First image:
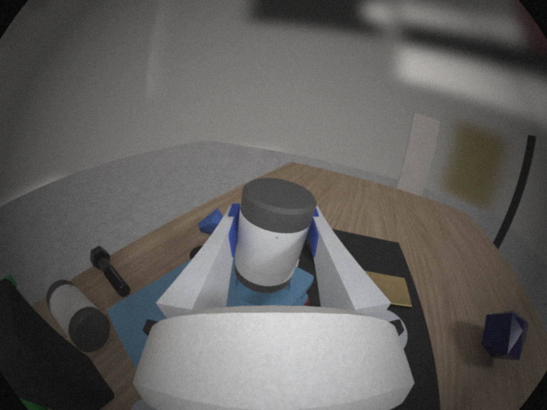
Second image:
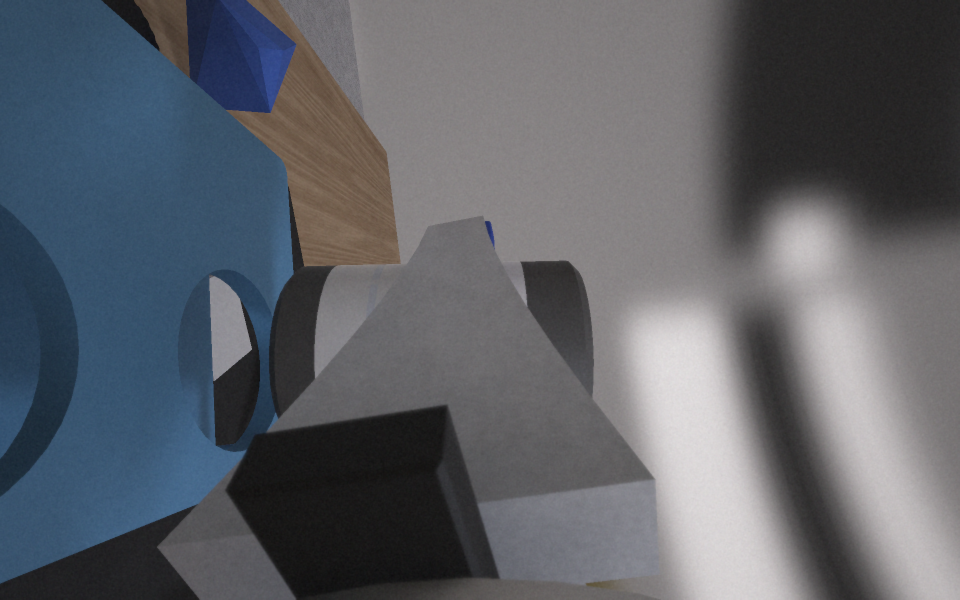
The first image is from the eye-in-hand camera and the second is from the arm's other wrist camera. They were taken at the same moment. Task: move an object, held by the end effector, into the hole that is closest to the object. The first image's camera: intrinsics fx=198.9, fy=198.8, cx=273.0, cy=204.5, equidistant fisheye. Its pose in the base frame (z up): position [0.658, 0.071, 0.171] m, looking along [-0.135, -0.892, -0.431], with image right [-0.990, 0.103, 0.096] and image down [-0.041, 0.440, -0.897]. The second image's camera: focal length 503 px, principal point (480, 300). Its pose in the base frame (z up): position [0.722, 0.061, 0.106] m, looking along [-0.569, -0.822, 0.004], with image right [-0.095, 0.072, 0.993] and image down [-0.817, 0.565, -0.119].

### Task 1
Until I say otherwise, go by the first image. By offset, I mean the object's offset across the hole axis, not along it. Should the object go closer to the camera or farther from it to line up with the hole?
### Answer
Farther
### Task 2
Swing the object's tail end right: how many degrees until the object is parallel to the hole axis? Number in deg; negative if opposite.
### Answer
-7
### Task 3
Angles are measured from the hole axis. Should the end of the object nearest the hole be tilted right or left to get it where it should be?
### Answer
right
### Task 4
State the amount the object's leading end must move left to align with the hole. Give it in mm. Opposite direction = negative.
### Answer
-0.1
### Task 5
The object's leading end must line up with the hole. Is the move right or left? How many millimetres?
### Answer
right, 0.1 mm
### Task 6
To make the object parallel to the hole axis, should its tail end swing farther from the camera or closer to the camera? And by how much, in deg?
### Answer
closer, 1 degree
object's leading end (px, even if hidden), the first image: (262, 271)
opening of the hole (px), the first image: (262, 283)
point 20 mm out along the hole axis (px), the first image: (263, 267)
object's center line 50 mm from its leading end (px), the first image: (275, 217)
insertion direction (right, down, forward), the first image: [-0.05, 0.87, 0.48]
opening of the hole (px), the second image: (238, 358)
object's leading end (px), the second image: (301, 354)
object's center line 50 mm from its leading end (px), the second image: (503, 350)
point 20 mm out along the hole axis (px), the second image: (315, 348)
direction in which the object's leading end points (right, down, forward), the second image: [-1.00, 0.02, -0.01]
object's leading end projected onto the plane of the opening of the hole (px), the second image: (235, 363)
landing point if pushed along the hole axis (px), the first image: (262, 285)
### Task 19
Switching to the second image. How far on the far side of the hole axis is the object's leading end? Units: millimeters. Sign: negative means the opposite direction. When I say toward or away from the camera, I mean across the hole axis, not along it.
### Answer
-1.7
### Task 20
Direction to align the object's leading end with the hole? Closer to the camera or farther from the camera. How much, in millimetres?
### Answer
farther, 1.7 mm
